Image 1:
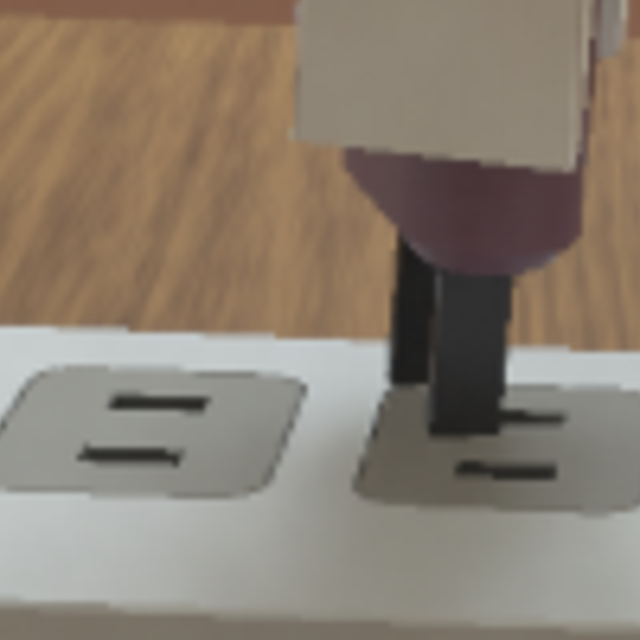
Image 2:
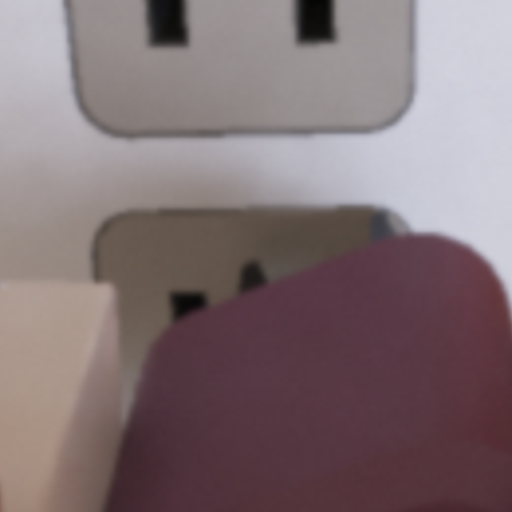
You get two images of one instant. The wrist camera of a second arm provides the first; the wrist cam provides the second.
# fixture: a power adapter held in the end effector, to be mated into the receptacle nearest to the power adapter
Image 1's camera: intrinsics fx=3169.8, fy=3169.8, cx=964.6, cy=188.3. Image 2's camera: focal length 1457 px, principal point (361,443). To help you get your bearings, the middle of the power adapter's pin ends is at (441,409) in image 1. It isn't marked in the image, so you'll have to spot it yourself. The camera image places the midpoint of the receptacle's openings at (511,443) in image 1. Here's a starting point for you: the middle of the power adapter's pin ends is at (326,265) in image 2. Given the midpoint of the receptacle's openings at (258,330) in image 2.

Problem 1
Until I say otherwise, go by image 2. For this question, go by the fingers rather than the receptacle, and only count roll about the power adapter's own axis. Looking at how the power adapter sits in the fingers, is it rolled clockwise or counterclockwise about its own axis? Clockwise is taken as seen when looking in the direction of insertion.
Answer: Counterclockwise
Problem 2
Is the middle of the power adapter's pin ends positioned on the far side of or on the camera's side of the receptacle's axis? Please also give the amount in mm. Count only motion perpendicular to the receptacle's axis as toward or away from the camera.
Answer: Camera's side, 7.3 mm
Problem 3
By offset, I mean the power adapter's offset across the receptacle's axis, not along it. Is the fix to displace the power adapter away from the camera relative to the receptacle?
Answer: Yes
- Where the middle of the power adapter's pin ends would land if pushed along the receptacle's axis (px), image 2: (326,264)
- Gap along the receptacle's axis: 0.4 mm
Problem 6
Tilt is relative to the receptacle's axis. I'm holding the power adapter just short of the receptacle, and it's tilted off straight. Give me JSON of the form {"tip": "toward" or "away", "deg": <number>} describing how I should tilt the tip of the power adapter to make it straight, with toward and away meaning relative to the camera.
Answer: {"tip": "away", "deg": 3}
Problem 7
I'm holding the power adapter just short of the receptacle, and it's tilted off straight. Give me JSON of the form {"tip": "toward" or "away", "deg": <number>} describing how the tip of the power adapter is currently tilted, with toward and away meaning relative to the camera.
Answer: {"tip": "toward", "deg": 3}
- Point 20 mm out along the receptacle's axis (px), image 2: (245,423)
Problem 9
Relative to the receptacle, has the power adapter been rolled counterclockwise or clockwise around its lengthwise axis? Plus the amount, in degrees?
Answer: Counterclockwise, 21 deg
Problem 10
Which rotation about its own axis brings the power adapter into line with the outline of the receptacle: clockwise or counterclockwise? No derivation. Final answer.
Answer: Clockwise
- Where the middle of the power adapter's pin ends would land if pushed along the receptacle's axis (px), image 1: (441,413)
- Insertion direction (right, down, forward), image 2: [-0.01, -0.45, 0.89]
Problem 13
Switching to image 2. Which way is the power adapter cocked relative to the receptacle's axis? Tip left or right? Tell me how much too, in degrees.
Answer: Left, 1 deg
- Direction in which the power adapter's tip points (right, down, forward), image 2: [-0.01, -0.50, 0.87]
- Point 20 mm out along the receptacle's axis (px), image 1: (518,219)
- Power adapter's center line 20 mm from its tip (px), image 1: (459,189)
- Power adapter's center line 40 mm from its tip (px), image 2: (321,493)
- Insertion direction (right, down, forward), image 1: [-0.07, 0.96, 0.28]
